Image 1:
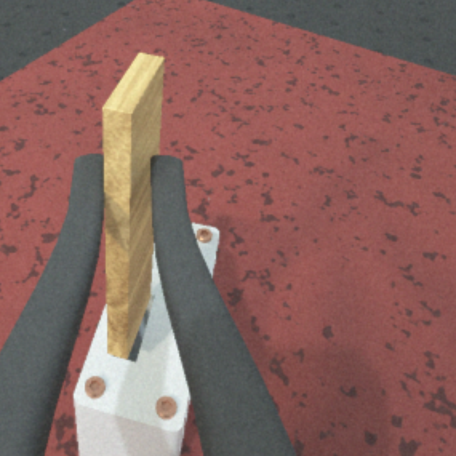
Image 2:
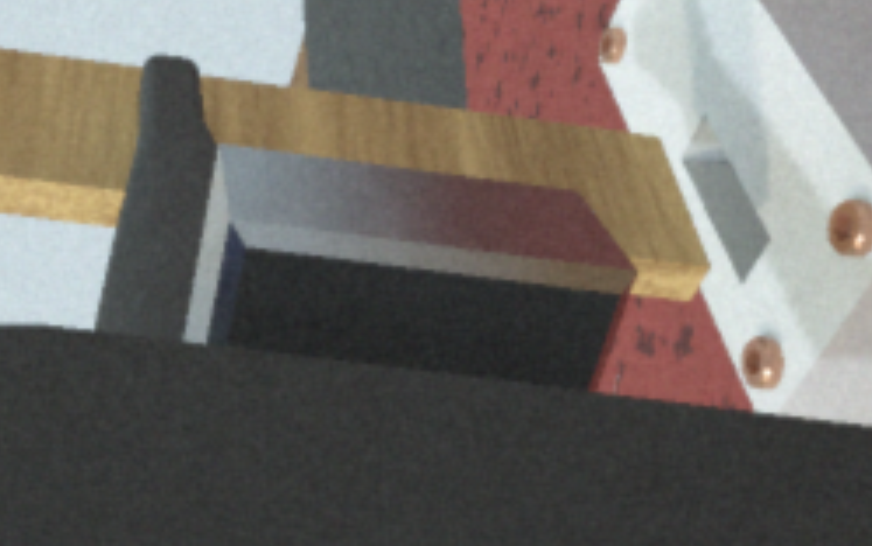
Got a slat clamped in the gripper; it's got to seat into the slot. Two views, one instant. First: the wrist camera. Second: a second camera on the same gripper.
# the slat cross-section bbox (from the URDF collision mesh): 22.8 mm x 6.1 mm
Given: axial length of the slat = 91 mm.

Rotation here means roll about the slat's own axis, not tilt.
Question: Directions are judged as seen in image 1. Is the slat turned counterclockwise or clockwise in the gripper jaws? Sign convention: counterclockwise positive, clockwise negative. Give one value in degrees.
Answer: -19
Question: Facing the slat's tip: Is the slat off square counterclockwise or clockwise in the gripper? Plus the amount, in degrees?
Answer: 19° counterclockwise
